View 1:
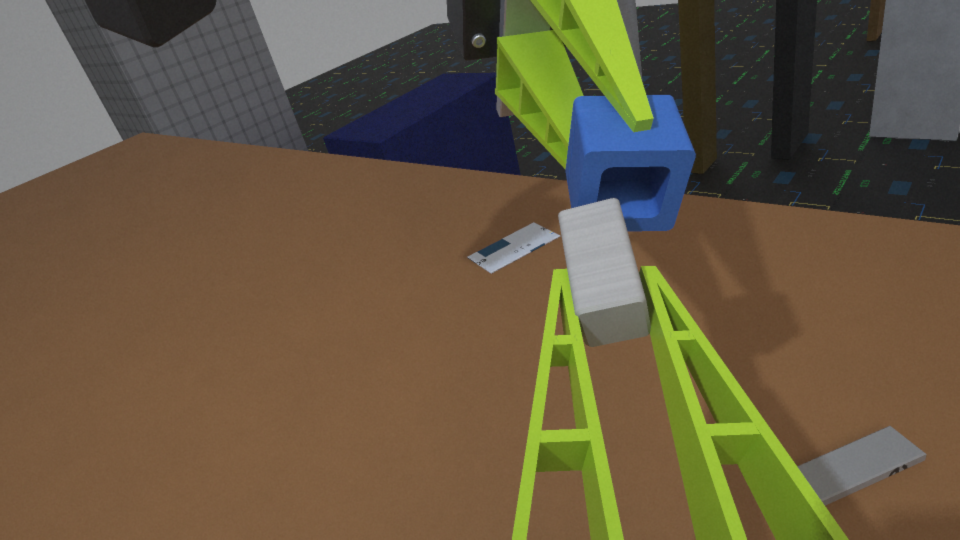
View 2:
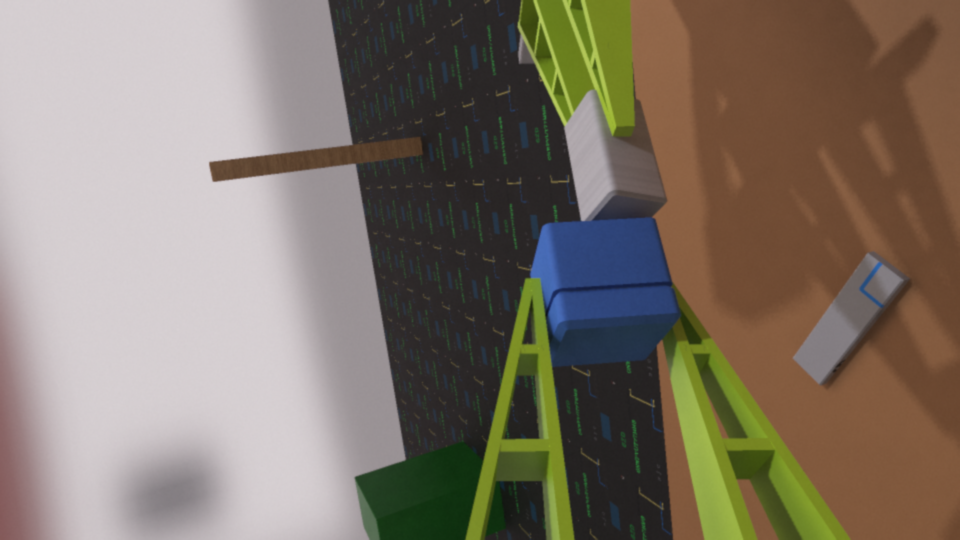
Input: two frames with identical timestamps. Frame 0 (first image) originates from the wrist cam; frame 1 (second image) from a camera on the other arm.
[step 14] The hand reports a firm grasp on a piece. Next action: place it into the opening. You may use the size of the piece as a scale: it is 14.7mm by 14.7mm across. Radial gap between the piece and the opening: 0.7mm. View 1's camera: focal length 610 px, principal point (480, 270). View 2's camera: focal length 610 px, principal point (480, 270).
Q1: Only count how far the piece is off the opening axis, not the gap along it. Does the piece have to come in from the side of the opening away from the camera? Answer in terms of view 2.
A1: No
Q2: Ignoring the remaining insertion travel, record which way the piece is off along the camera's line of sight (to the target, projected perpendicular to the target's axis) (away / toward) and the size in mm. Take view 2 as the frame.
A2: Toward, 6.4 mm
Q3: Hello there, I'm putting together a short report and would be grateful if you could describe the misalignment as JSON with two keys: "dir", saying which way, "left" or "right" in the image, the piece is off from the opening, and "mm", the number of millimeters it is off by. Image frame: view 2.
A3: {"dir": "right", "mm": 9.3}
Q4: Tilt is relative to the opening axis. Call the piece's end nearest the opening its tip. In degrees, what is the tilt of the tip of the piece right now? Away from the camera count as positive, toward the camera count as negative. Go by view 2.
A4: -2°
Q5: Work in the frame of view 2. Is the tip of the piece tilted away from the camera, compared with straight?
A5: No
